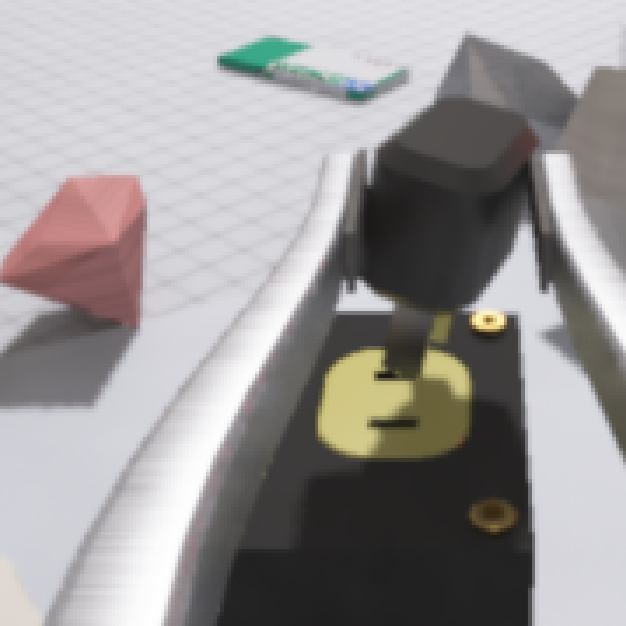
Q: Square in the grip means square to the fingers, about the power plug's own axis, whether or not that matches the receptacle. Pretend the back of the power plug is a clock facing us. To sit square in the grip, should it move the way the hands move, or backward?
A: It should move backward, 19°.
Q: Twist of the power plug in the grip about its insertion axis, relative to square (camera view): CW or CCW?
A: CW
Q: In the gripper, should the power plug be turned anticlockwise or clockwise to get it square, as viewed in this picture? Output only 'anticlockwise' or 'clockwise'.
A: anticlockwise
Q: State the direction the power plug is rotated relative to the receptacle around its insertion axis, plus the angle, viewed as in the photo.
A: clockwise, 18°
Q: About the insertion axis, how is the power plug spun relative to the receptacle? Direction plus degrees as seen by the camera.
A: CW 18°
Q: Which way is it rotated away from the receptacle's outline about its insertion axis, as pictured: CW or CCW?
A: CW
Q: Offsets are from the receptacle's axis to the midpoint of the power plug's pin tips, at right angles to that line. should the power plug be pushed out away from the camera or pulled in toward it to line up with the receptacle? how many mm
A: pulled in toward the camera, 3.7 mm
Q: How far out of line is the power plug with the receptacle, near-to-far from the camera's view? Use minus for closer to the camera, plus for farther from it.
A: +3.7 mm
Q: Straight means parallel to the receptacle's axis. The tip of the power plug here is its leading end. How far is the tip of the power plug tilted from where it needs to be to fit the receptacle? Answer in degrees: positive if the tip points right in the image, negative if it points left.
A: -11°
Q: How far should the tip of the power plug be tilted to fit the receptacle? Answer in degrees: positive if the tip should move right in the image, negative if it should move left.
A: +11°
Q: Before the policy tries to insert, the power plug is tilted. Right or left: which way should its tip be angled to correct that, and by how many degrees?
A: Right, 11 degrees
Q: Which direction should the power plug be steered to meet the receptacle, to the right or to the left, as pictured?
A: It should be steered to the left.
